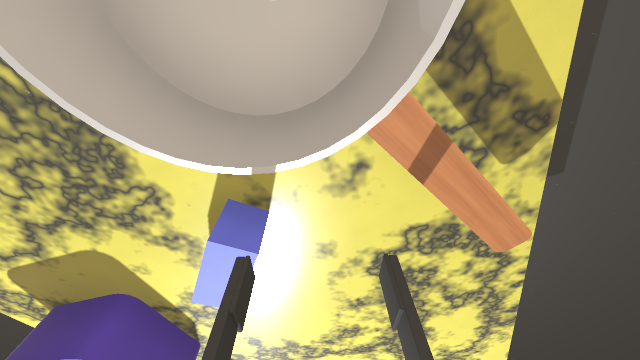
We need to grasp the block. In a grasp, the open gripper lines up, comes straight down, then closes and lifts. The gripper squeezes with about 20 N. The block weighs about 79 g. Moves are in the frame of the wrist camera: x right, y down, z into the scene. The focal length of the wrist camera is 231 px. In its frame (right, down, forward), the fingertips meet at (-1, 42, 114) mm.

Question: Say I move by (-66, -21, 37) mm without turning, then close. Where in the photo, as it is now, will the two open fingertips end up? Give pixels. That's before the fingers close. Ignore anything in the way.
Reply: (168, 212) and (265, 211)

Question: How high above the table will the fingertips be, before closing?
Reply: 18 mm

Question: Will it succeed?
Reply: No.

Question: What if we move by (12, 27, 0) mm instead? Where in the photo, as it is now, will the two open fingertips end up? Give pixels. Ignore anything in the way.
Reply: (277, 320) and (405, 318)

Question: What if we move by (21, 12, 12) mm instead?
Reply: (297, 280) and (413, 278)
